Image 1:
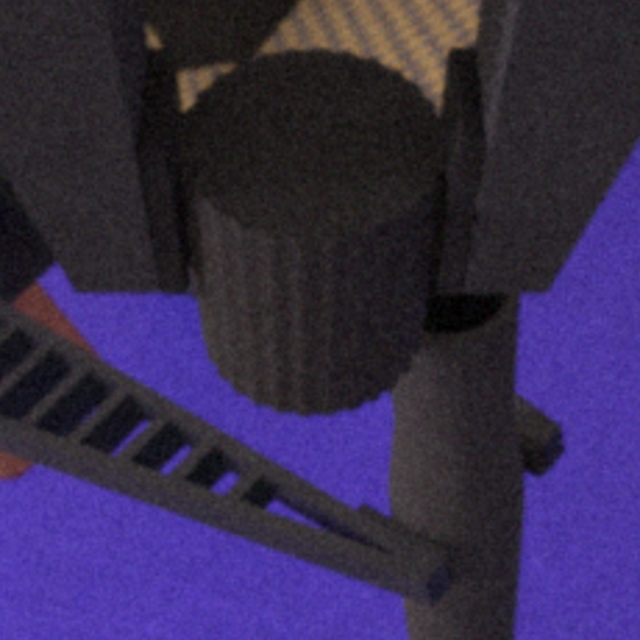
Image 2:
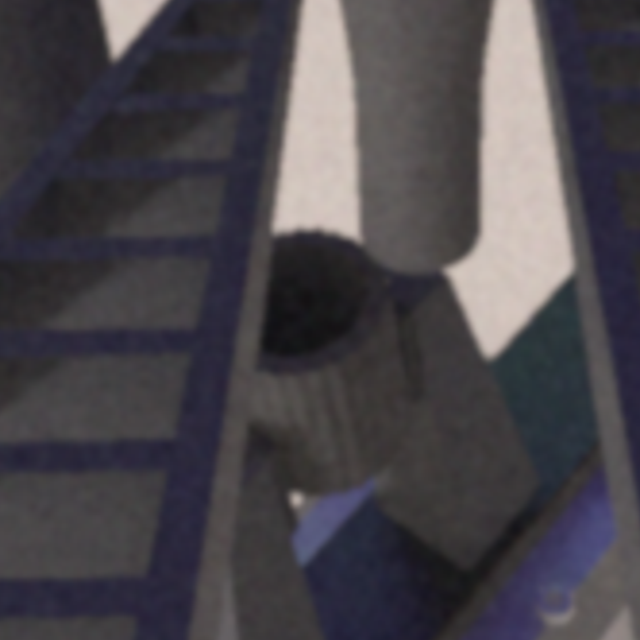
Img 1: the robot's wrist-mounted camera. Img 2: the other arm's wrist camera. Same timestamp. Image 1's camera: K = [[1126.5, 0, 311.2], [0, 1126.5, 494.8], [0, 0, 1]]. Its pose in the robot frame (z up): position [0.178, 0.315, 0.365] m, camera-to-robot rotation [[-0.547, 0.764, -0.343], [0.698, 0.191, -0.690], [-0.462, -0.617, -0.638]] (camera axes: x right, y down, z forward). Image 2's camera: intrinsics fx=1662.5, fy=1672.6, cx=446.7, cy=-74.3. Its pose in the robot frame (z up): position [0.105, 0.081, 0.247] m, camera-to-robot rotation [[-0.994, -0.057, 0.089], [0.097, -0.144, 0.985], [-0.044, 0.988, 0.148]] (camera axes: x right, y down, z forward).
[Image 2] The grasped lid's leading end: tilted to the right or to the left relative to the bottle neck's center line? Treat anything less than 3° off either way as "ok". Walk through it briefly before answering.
Leading end at (297, 298)
20 mm back along its center line: (323, 414)
If it were straight, that would be at (306, 428)
The difference has a component of 17.2 px to the right
At about 9.06 px/mm, that's 17.2 / 9.06 = 1.9 mm
Its tail end leans asin(1.9 / 20) = 5° that way, so its leading end points to the left
Final answer: Left
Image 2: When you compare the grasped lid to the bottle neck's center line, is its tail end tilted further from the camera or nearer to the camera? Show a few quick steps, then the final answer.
Leading end at (297, 298)
20 mm back along its center line: (323, 414)
If it were straight, that would be at (306, 428)
The difference has a component of 12.2 px further from the camera
At about 7.2 px/mm, that's 12.2 / 7.2 = 1.7 mm
Its tail end leans asin(1.7 / 20) = 5° that way, so its leading end points nearer to the camera
Final answer: Further
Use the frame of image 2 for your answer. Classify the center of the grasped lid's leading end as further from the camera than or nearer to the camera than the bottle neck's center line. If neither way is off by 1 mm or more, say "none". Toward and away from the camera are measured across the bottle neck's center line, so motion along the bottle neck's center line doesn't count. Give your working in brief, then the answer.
Image 2: leading end at (297, 298), bottle neck at (420, 231)
Image 1: leading end at (312, 325), bottle neck at (450, 288)
Let g be the gap along the axis, d the offset away from image 2's camera, and s the offset to the right in image 2
s ≈ -13.1 mm
In image 2 it looks 6.6 mm out along the axis: 0.73 g - 0.69 d - 0.03 s = 6.6
In image 1 it looks -12.1 mm across the axis (right is positive): 0.75 d + 0.67 s = -12.1
Solving: g = 4.3 mm, d = -4.4 mm
Final answer: Nearer
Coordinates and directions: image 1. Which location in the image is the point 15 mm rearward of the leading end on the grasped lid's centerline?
(312, 202)
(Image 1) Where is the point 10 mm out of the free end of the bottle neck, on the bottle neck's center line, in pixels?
(447, 212)
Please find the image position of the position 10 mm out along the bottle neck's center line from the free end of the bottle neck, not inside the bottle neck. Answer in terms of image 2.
(421, 299)
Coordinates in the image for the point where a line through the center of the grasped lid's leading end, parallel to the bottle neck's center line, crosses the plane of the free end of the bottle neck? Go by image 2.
(295, 268)
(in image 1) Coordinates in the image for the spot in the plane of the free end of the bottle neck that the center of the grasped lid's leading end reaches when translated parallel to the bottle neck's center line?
(317, 353)
